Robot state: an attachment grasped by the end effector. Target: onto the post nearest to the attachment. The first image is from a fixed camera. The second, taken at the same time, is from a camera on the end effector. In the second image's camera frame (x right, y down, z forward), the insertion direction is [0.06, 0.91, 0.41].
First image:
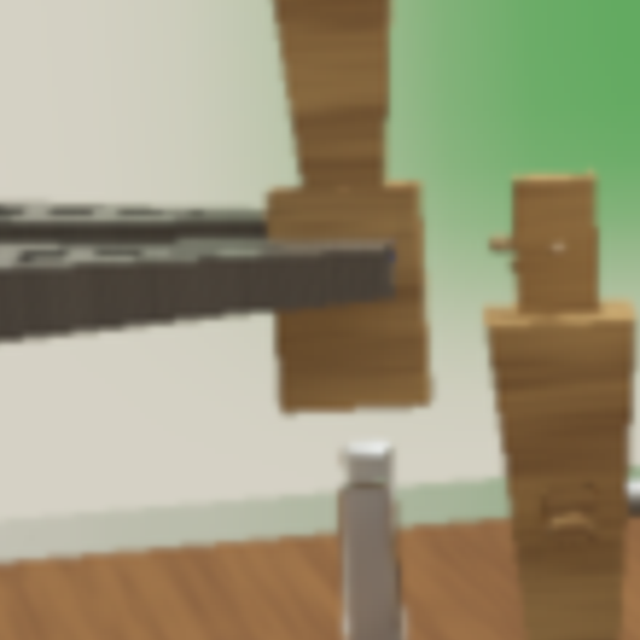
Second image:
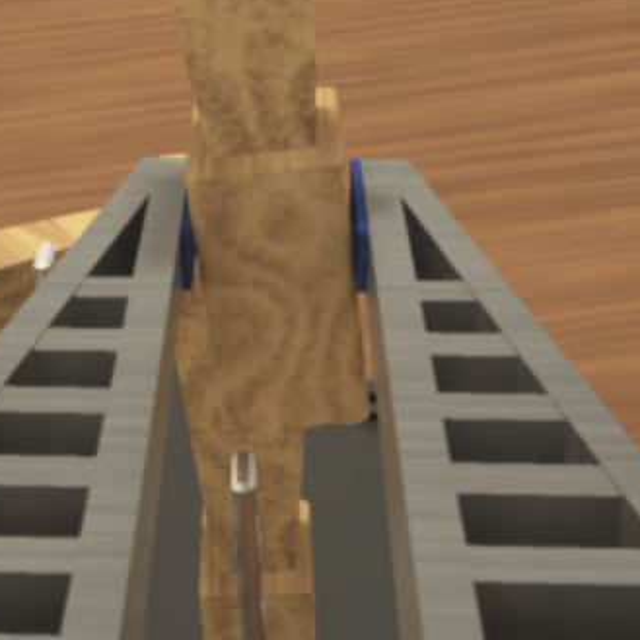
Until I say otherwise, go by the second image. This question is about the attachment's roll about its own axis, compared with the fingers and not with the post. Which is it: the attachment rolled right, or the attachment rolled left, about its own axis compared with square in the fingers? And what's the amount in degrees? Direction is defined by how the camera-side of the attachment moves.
0°
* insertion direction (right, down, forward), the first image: [0.04, 0.97, 0.26]
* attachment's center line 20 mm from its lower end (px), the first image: [346, 223]
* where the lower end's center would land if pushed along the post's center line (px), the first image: [361, 491]

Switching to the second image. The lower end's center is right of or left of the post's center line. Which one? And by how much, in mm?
5 mm right
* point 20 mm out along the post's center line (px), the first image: [354, 305]
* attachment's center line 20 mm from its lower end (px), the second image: [269, 174]
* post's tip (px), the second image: [242, 466]
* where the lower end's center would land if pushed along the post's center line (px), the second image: [299, 465]
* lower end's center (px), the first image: [356, 406]
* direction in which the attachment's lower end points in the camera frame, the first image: [0.05, 0.98, 0.19]

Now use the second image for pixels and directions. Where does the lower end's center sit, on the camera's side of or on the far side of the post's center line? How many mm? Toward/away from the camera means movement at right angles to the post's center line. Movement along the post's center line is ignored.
0 mm

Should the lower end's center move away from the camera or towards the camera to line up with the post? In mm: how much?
0 mm
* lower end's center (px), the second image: [295, 376]
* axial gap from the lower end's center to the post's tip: 10 mm
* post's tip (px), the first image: [364, 482]

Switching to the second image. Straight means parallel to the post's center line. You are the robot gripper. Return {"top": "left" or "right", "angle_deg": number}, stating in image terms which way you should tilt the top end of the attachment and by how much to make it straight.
{"top": "right", "angle_deg": 4}

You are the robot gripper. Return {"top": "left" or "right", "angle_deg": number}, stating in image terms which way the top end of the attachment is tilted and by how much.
{"top": "left", "angle_deg": 4}
